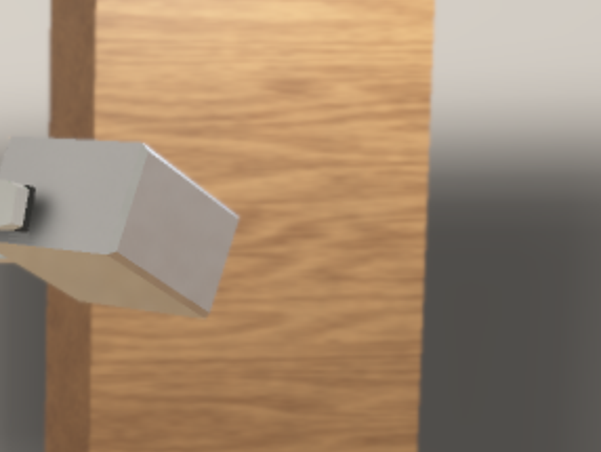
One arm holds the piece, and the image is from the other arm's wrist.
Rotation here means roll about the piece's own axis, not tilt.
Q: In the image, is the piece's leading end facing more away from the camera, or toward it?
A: toward
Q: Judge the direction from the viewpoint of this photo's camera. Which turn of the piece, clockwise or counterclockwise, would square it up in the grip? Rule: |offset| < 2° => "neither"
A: counterclockwise
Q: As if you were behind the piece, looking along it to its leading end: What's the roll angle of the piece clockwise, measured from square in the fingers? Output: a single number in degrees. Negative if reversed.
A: -12
